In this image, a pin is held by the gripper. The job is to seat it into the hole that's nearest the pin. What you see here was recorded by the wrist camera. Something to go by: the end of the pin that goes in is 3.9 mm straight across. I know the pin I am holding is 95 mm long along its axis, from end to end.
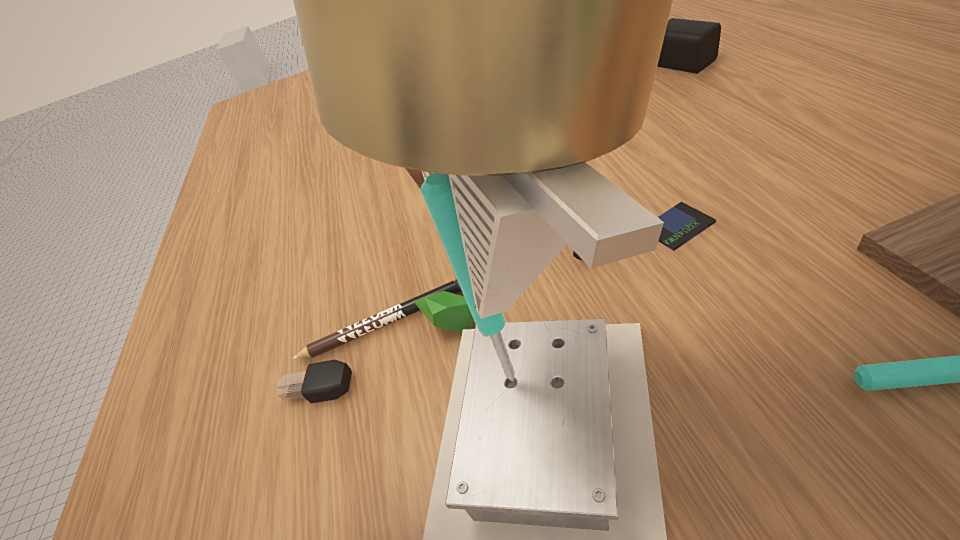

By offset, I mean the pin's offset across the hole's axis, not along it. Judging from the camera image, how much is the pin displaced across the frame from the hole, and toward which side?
1 mm toward the right
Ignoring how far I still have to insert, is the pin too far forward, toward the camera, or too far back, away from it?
It's too far forward.
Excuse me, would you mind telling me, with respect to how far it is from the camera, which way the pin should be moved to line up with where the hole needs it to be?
Farther from the camera
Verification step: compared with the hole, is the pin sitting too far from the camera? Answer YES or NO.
NO
